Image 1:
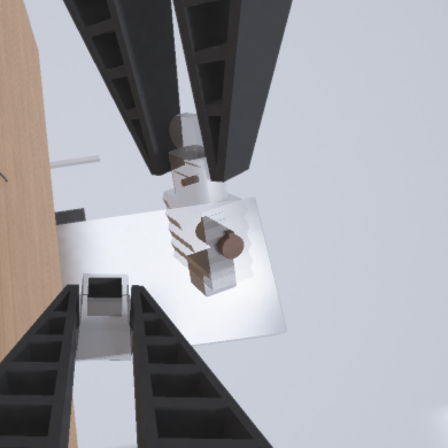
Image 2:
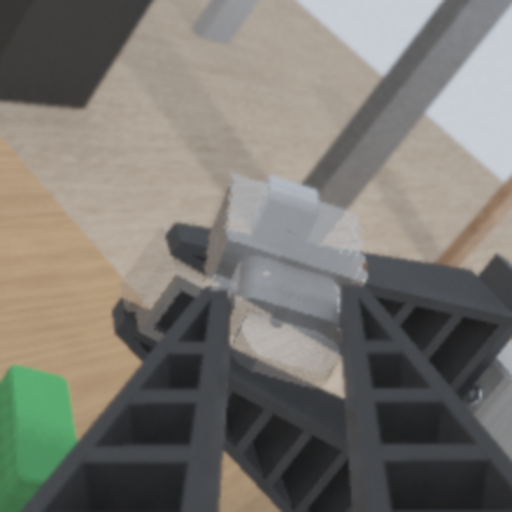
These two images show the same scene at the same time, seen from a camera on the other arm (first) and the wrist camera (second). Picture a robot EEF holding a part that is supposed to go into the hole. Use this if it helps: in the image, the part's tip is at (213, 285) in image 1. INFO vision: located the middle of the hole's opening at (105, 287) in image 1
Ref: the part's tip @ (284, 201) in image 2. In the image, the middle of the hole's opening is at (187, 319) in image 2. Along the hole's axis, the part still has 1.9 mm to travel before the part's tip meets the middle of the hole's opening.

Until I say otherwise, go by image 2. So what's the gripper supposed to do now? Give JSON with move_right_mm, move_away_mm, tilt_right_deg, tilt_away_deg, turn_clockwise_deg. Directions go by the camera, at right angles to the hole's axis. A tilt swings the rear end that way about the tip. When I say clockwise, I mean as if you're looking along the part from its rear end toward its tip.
{"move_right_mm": -27.9, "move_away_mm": 17.2, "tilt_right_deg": 16, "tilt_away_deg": -1, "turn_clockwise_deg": 17}
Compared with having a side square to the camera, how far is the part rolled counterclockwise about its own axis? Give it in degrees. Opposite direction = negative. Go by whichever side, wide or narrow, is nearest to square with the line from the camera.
-21
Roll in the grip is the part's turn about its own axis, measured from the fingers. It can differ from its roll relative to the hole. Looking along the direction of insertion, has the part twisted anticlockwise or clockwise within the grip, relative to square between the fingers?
clockwise
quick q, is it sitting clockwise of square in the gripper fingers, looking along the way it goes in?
yes
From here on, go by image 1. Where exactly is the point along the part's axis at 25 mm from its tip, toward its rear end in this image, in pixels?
(202, 208)
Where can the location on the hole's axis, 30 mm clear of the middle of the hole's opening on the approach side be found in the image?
(106, 198)
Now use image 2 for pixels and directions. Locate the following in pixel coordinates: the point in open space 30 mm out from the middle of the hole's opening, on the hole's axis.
(213, 405)
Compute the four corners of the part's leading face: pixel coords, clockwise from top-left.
(270, 174), (315, 189), (297, 227), (254, 213)
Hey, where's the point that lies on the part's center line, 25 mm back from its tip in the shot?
(284, 273)
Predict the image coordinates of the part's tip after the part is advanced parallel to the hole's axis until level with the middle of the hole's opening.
(282, 197)
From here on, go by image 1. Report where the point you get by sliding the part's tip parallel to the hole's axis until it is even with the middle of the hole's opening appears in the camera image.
(212, 290)
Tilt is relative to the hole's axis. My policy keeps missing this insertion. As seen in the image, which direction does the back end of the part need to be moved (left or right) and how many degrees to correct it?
Right, 15 degrees
